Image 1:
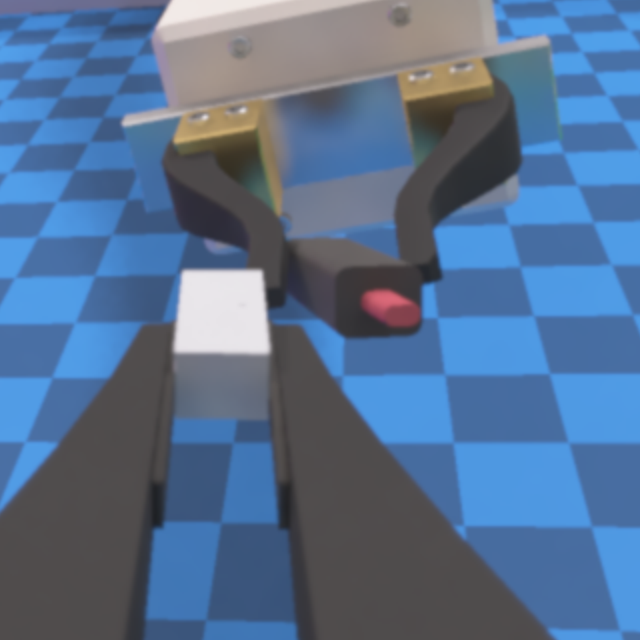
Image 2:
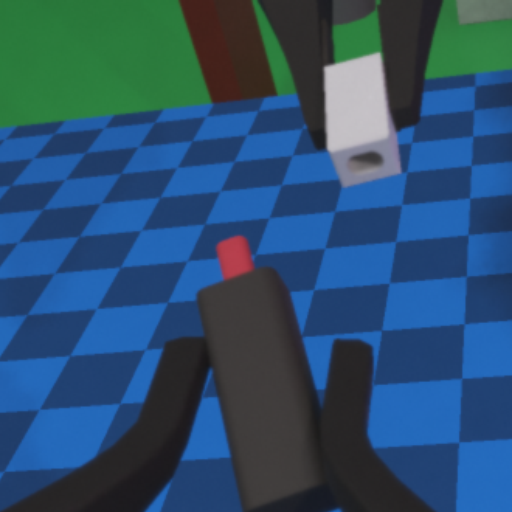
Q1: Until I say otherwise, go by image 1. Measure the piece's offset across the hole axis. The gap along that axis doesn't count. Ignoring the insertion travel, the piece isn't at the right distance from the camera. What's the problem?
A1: It's too far from the camera.
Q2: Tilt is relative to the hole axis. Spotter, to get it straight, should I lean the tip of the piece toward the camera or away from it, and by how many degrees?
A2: Away from the camera, 11°
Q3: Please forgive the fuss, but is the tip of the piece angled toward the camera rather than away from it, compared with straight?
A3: Yes
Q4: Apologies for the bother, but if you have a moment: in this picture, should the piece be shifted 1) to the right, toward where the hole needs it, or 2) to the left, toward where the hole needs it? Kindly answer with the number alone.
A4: 2
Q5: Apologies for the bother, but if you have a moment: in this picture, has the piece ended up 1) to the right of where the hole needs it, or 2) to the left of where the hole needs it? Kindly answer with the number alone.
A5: 1
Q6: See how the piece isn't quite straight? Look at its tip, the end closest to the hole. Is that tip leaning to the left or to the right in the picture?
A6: Right
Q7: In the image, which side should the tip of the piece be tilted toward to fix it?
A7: Left
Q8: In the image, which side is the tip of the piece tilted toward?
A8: Right
